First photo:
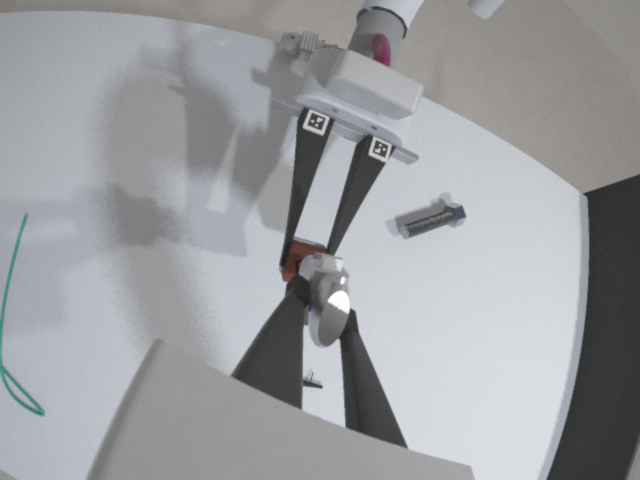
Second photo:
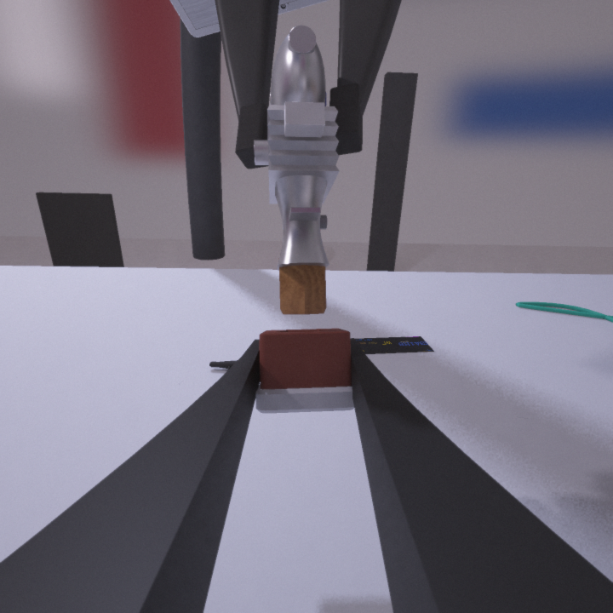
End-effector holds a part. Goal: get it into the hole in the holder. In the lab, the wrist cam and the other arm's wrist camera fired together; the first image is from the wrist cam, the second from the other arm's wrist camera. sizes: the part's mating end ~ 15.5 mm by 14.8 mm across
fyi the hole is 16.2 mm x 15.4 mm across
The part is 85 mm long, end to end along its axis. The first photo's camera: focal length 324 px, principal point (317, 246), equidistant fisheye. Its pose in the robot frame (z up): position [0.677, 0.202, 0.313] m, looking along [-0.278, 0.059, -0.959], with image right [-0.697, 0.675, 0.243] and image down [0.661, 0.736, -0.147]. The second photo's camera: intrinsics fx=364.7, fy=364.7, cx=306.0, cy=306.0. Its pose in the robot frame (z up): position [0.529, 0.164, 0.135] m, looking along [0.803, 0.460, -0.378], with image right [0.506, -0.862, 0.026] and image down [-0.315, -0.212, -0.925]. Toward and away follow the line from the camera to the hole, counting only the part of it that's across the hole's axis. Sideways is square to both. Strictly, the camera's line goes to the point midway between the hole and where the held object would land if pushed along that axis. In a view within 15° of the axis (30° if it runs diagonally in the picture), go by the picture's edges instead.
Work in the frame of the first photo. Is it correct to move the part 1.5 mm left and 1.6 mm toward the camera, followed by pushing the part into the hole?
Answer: No. That move goes the wrong way. Turn the part 3 degrees clockwise, as seen from its rear end. Move the part 1.5 mm left and 1.6 mm away from the camera. Then push it straight in.
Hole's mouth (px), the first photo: (305, 267)
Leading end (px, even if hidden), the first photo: (307, 267)
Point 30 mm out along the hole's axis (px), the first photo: (311, 282)
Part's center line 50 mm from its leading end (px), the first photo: (320, 293)
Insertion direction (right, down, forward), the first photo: [-0.17, -0.26, 0.95]
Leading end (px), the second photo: (302, 314)
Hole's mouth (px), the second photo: (303, 330)
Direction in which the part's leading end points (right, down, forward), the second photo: [0.02, 1.00, 0.00]
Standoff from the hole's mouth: 5.8 mm
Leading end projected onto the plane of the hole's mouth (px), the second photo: (303, 331)
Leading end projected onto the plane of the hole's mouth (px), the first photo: (306, 265)

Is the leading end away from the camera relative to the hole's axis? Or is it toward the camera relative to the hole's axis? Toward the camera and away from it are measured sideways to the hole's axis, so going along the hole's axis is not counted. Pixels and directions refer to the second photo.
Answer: Toward

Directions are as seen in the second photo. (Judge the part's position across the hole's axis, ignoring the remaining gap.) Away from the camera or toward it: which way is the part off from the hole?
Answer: toward
